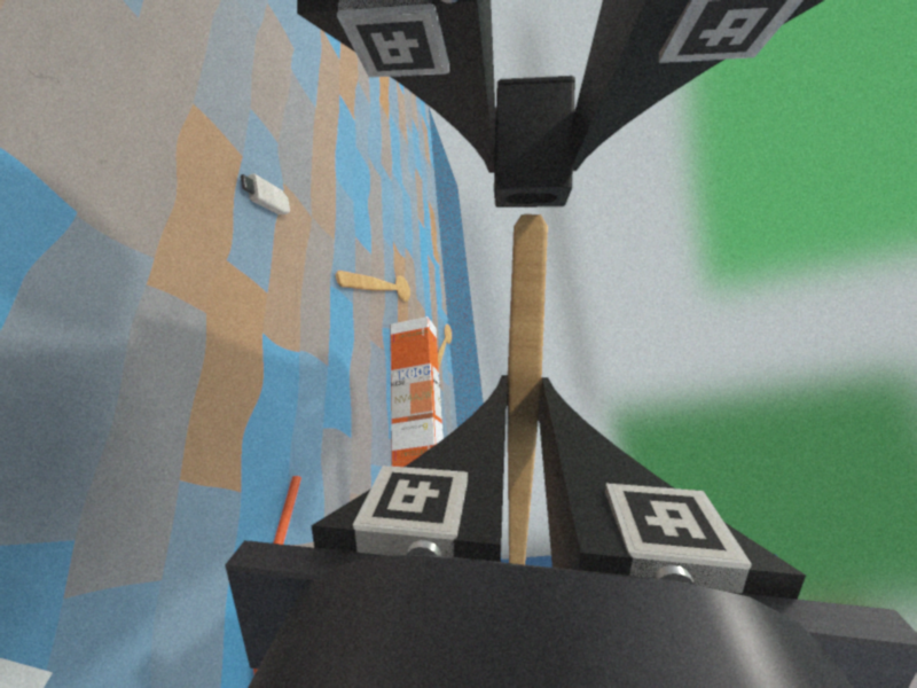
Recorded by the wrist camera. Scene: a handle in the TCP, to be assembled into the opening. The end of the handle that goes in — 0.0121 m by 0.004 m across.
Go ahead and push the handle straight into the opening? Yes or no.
No. Shift the handle 2.9 mm away from the viewer. Then guide it straight in.
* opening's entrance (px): (531, 198)
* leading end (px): (531, 215)
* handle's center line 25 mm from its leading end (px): (528, 285)
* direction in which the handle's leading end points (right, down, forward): [0.04, -1.00, 0.02]
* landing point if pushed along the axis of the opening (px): (531, 195)
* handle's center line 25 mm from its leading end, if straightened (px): (529, 285)
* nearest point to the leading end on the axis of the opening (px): (530, 217)
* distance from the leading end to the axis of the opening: 2.9 mm
